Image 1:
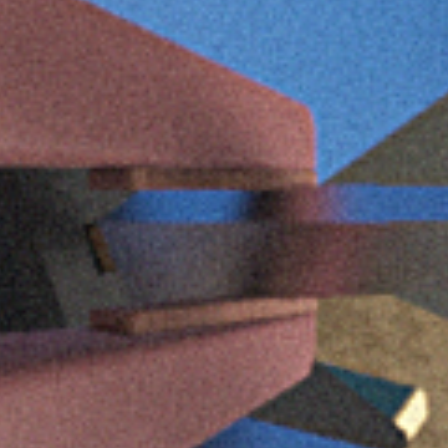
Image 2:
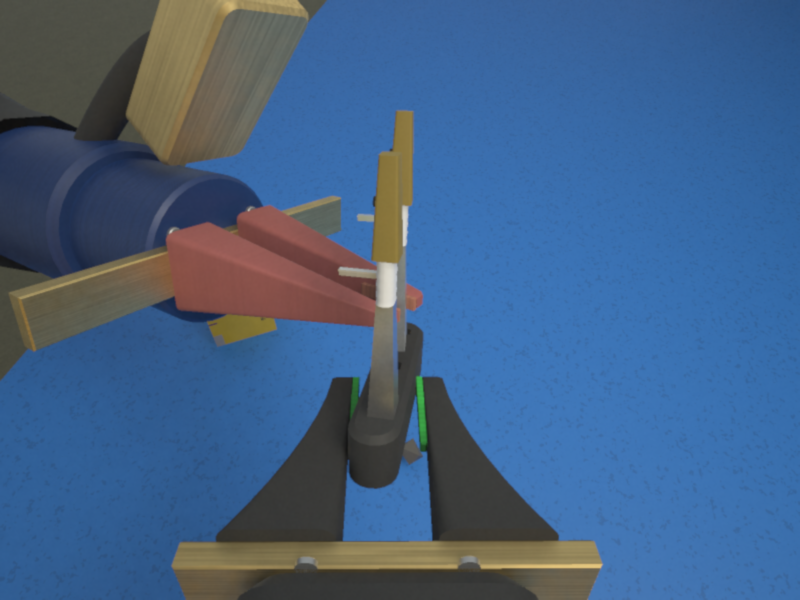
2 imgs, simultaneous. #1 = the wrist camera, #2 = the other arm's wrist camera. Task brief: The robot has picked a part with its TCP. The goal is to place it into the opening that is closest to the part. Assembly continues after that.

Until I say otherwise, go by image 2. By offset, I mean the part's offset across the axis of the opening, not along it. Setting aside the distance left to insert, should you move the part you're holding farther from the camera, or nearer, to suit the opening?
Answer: Nearer
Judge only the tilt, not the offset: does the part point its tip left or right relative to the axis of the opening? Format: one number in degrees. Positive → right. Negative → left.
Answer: 0
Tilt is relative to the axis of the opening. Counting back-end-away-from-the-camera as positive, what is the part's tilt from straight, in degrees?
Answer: 2 degrees
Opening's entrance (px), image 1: (102,244)
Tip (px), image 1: (104,243)
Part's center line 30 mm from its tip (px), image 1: (403,239)
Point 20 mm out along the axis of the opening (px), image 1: (282,253)
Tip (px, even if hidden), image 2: (393,358)
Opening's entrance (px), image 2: (396,365)
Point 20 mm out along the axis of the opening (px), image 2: (398,307)
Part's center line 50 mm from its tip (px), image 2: (400,197)
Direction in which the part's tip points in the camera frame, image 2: [-0.04, 0.93, 0.37]
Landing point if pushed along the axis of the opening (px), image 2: (393,363)
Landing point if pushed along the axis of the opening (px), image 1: (90,243)
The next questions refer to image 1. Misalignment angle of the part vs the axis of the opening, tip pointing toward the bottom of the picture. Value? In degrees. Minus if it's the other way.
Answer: 2
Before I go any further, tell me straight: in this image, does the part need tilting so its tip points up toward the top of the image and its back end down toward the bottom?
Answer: Yes
